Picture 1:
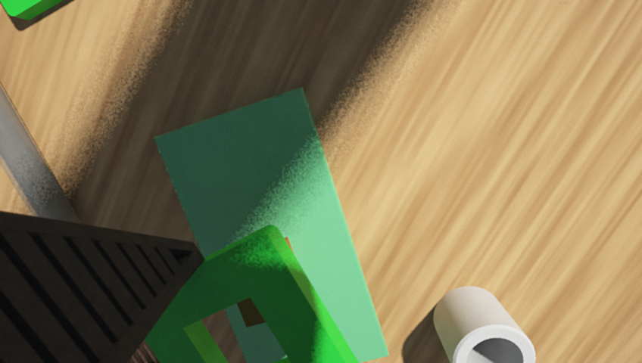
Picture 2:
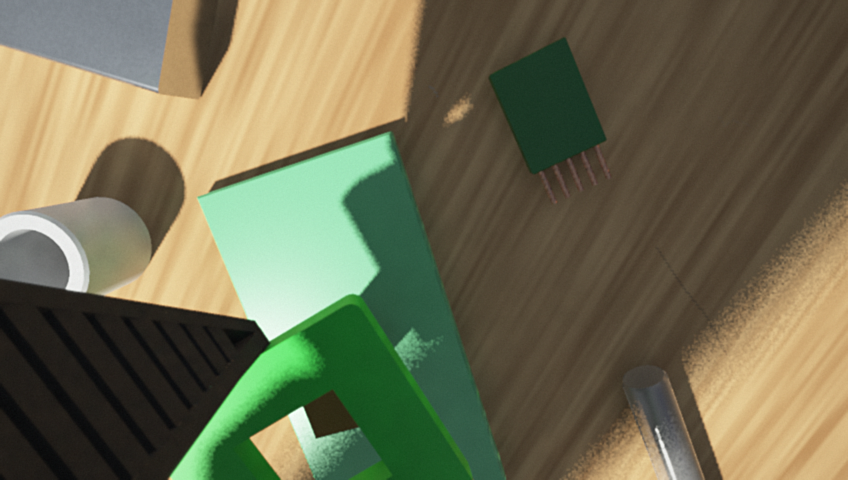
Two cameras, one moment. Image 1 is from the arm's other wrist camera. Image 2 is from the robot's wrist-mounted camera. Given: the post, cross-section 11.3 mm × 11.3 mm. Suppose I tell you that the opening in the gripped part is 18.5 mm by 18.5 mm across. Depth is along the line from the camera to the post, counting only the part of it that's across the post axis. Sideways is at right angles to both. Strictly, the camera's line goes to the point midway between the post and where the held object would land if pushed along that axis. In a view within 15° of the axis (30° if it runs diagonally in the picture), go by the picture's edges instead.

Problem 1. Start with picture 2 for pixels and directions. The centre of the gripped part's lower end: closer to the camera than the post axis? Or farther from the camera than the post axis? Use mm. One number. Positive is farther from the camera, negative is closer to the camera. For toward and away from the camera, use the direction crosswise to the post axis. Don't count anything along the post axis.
-0.5

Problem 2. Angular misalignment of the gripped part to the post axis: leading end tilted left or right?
left

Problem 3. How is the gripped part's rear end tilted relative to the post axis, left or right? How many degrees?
7 degrees right

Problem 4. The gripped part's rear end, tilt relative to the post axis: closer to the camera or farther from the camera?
closer

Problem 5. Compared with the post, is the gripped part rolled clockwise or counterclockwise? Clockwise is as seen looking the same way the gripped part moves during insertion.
counterclockwise

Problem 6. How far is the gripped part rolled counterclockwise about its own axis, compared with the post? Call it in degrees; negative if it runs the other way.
12
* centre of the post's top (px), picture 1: (259, 303)
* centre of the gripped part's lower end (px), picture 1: (248, 331)
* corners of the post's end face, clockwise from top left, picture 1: (231, 290), (272, 278), (286, 316), (246, 327)
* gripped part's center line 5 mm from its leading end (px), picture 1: (239, 346)
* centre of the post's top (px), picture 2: (332, 407)
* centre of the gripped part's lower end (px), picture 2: (318, 441)
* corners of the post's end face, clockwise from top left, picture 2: (295, 390), (349, 374), (368, 424), (315, 439)
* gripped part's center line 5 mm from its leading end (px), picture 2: (315, 459)
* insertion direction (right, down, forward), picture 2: [0.04, -0.21, 0.98]
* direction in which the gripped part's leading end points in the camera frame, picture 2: [-0.10, -0.19, 0.98]
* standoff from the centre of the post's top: 11.4 mm
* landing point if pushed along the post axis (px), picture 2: (333, 405)
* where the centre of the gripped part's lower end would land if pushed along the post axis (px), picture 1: (258, 305)
